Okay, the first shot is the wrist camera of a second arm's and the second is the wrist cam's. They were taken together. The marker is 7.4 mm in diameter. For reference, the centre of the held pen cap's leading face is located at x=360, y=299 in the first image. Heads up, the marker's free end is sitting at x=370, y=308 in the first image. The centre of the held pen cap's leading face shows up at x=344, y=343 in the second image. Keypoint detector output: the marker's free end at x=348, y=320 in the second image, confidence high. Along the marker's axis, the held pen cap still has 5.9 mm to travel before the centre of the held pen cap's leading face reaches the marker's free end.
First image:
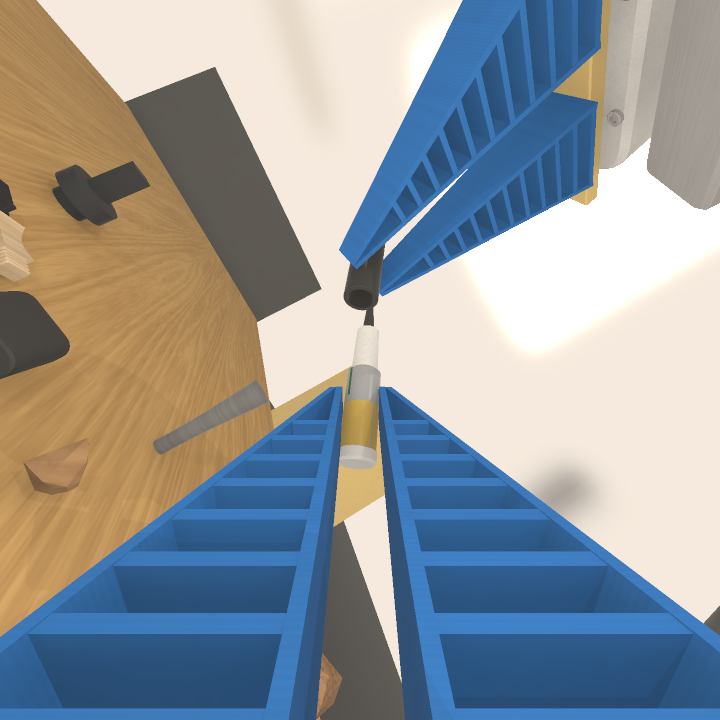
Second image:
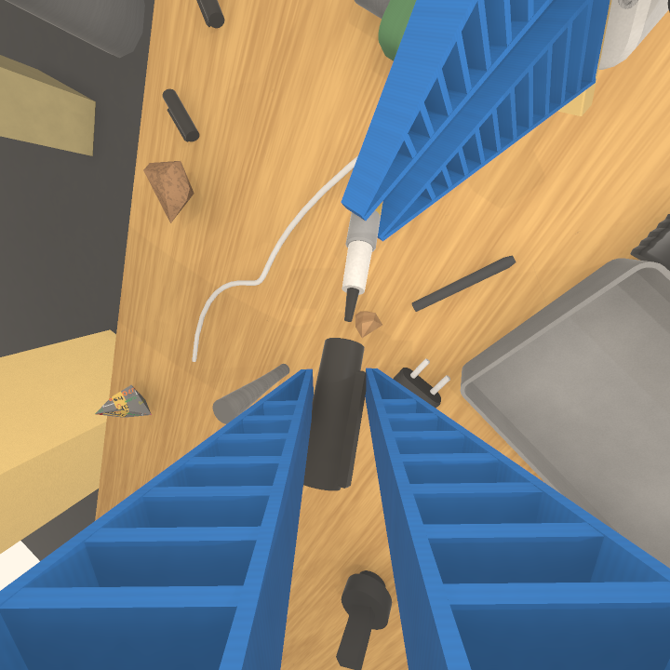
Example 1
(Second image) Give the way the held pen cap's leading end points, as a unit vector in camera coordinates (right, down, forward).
[0.19, -0.94, 0.28]
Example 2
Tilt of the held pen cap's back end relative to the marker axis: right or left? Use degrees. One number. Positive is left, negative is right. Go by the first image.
-2
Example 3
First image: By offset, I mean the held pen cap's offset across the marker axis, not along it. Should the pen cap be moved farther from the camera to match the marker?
No
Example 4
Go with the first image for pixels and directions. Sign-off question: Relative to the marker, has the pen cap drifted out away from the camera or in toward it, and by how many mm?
Out away from the camera, 2.2 mm
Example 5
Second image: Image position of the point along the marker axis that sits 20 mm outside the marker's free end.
x=336, y=390
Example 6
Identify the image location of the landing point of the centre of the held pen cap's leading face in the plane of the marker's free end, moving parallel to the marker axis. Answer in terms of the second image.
x=348, y=324
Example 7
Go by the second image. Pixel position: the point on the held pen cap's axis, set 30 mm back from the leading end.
x=324, y=450
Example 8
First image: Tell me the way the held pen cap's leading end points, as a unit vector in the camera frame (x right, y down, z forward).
[-0.12, 0.83, -0.54]
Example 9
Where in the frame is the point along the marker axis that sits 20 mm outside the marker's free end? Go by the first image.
x=373, y=266
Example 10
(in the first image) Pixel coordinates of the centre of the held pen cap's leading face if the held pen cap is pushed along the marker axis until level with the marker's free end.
x=359, y=312
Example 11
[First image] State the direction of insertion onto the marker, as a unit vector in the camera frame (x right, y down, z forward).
[-0.08, 0.84, -0.54]
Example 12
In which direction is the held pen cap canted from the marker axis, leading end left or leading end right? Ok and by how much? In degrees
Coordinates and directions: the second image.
Right, 1 degree
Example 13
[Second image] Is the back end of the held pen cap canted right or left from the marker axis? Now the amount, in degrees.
Left, 1 degree
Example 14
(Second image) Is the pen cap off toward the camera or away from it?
away
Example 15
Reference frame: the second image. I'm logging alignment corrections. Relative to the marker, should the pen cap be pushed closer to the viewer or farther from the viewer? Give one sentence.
It should be pushed closer to the viewer.
